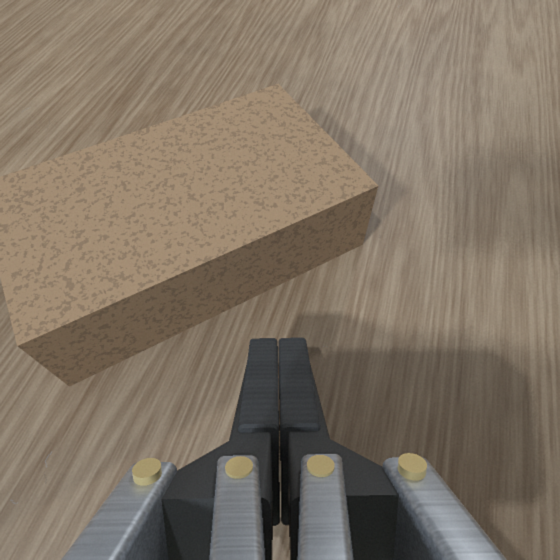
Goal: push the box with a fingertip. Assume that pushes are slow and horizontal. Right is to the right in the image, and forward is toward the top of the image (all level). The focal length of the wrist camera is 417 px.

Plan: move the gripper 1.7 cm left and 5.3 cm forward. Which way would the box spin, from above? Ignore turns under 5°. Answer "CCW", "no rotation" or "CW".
CCW

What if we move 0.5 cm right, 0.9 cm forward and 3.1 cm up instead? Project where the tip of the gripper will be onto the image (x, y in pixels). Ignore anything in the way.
(299, 296)
